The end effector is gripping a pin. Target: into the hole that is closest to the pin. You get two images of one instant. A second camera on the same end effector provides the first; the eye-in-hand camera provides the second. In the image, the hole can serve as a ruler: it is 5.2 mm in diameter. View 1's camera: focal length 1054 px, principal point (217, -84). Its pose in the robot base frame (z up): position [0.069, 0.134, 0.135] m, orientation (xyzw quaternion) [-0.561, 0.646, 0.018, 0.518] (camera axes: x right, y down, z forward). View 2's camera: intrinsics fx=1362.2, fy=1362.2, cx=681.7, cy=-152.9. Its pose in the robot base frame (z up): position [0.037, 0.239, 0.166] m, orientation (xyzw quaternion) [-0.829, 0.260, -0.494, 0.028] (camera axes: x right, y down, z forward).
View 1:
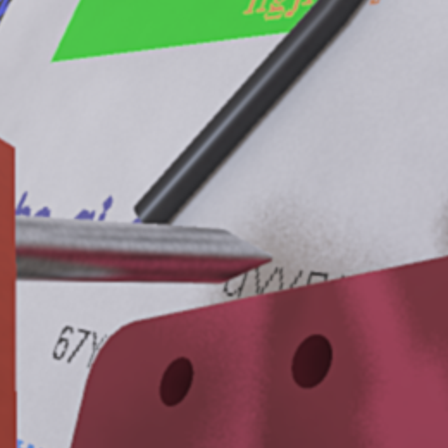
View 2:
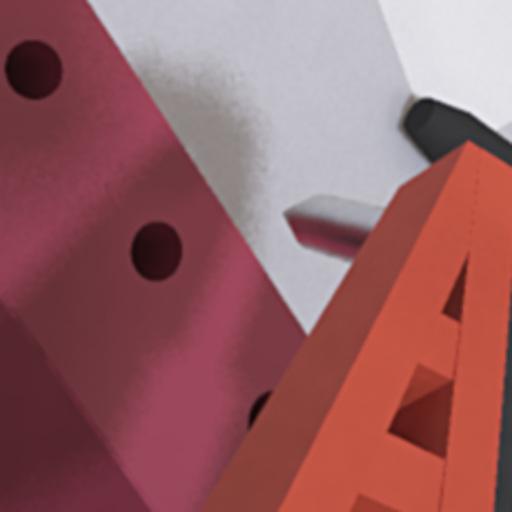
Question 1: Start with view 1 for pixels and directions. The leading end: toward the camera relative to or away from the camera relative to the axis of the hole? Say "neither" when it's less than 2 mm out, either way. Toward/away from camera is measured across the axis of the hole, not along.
neither
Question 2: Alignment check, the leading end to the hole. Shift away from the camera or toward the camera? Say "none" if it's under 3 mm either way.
none
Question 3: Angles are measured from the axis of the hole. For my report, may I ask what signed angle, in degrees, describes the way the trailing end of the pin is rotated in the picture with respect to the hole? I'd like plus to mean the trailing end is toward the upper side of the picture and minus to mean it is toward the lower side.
-18°
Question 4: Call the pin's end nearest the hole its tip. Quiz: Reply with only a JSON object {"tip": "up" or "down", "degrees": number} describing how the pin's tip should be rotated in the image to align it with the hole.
{"tip": "down", "degrees": 18}
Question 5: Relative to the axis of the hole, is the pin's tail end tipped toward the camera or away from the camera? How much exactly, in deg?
13 degrees toward
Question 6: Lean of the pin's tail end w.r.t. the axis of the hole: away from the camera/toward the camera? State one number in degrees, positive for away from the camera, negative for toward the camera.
-13
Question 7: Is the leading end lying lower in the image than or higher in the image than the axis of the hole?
higher
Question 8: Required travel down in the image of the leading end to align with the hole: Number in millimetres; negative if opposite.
6.2
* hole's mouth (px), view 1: (311, 361)
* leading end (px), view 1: (269, 258)
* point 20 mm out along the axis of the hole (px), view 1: (164, 278)
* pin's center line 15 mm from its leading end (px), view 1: (155, 253)
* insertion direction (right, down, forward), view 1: [0.69, 0.56, 0.46]
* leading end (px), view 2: (286, 213)
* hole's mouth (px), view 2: (157, 251)
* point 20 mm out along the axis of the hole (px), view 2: (308, 213)
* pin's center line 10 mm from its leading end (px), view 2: (334, 226)
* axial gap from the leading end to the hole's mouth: 9.9 mm
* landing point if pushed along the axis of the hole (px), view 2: (215, 231)
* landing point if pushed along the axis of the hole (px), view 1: (336, 299)
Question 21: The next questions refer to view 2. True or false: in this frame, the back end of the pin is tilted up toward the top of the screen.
False
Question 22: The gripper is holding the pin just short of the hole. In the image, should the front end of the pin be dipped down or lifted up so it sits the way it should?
down
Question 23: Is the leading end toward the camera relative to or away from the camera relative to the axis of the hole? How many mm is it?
6.2 mm away
